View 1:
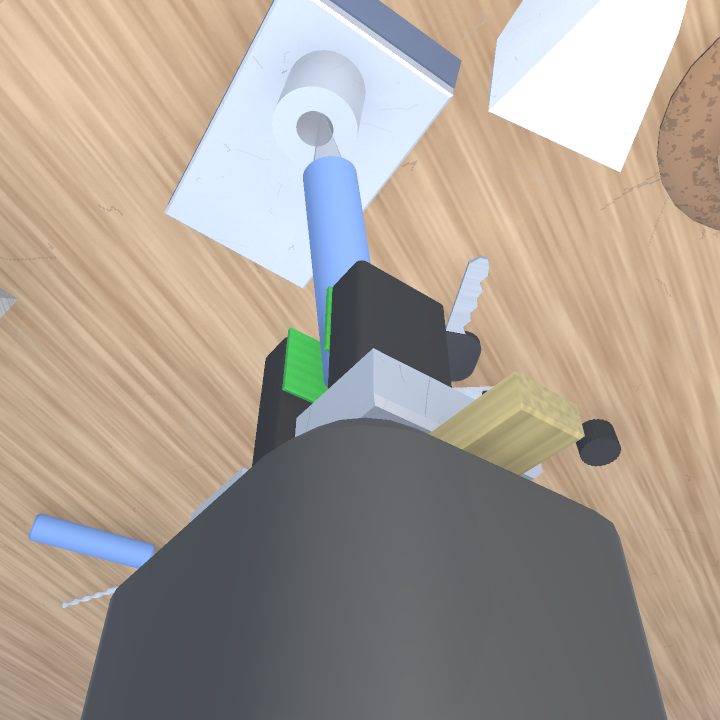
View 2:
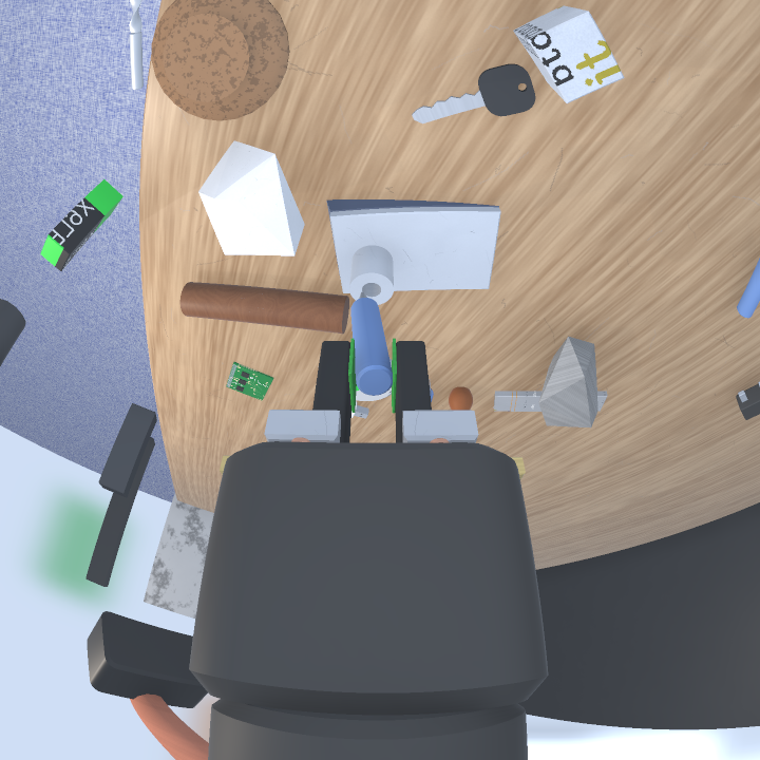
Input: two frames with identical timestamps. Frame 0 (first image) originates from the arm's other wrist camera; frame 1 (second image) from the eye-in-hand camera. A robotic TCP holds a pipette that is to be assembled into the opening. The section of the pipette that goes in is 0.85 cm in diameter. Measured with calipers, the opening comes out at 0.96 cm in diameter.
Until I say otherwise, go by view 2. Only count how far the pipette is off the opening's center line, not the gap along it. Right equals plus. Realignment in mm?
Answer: 4.4 mm

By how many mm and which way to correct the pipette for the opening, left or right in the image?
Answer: 4.4 mm right

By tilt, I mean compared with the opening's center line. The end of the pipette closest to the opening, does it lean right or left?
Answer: It leans left.

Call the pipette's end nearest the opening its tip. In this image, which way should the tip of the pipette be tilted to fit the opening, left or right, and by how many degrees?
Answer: Right, 4.6 degrees

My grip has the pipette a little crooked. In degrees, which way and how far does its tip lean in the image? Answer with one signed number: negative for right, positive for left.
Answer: 4.6°

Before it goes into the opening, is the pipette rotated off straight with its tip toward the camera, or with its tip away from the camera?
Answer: It's rotated with its tip away from the camera.
